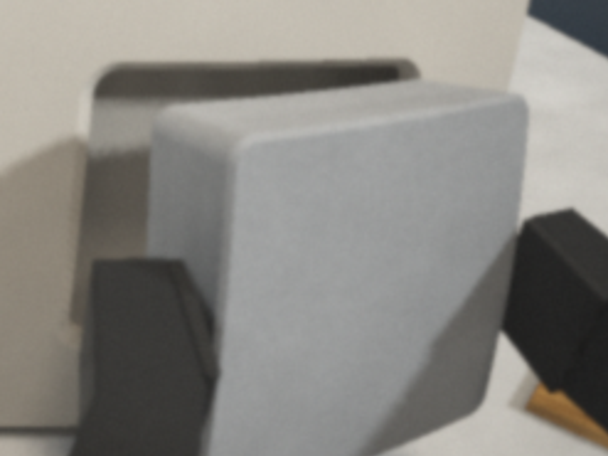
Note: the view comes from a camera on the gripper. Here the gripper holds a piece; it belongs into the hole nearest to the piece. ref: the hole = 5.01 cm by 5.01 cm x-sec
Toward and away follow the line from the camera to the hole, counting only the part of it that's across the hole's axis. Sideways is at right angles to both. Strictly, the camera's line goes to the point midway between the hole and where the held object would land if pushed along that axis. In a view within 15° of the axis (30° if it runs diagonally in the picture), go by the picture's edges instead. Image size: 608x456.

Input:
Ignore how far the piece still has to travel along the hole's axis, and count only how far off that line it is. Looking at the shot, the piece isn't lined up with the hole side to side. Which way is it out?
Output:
Right

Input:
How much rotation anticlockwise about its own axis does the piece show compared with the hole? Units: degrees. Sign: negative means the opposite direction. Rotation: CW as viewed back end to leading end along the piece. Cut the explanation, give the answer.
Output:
0

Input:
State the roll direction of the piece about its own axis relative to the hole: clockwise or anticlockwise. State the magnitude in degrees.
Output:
0 degrees

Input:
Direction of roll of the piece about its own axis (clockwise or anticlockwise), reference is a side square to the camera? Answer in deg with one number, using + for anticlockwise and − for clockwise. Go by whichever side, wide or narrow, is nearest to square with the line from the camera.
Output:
33

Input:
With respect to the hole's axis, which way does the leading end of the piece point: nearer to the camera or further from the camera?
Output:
further

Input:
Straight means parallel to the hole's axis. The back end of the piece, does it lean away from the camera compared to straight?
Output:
No

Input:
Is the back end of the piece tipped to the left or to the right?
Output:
right

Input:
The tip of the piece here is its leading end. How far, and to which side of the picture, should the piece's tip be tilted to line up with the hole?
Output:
18° to the right

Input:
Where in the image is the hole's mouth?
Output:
(241, 220)

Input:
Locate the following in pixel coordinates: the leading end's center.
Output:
(297, 257)

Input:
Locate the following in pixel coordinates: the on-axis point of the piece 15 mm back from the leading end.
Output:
(359, 291)

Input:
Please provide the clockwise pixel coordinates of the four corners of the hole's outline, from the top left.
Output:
(96, 74), (415, 68), (343, 322), (67, 343)

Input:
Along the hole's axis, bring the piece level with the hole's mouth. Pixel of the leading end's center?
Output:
(274, 216)

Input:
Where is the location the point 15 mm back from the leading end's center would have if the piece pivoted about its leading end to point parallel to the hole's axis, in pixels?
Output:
(334, 322)

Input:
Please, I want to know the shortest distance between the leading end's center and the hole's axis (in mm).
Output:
5.5
